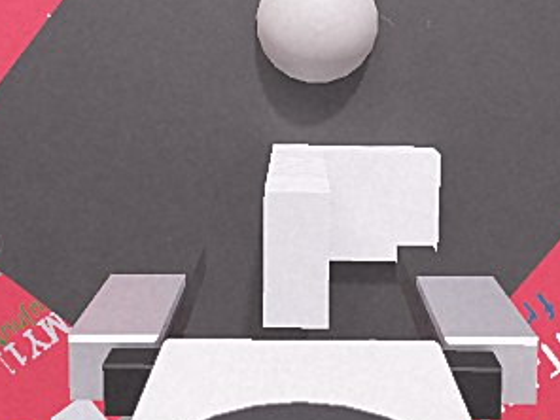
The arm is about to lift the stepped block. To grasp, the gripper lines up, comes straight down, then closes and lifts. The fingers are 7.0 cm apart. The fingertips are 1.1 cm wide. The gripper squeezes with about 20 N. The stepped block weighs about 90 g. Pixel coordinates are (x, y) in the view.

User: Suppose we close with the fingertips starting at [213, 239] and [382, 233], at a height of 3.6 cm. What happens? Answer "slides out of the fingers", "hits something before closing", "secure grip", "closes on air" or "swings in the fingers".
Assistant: secure grip
